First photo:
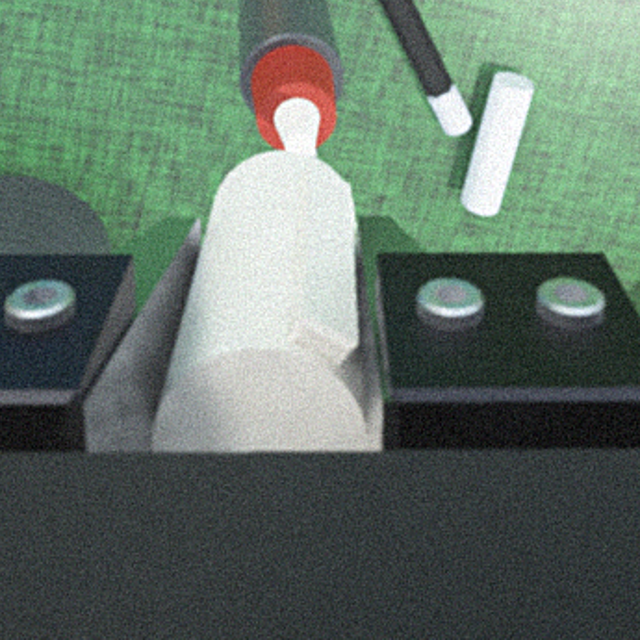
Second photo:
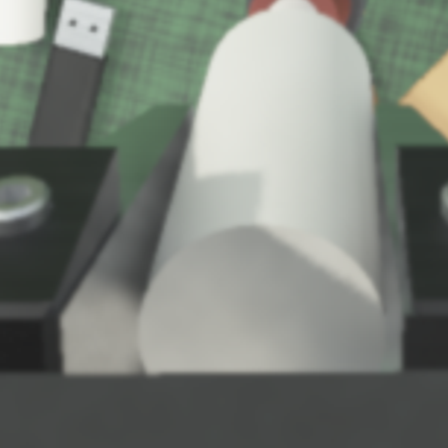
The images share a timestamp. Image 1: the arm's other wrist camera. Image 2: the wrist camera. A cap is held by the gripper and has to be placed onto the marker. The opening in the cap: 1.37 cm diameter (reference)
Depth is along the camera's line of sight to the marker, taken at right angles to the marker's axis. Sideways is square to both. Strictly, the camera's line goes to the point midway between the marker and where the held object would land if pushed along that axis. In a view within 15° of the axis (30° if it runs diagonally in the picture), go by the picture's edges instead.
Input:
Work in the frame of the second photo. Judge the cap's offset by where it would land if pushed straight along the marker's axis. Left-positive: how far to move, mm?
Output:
3.3 mm
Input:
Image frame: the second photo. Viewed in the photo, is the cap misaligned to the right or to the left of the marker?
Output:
Right
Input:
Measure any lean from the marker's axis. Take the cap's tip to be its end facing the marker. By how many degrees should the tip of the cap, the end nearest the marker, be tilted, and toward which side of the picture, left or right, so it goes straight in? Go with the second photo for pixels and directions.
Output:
9° to the right
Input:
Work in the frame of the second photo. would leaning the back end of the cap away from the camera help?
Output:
no
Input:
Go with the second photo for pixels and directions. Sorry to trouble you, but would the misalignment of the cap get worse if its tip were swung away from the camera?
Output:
No
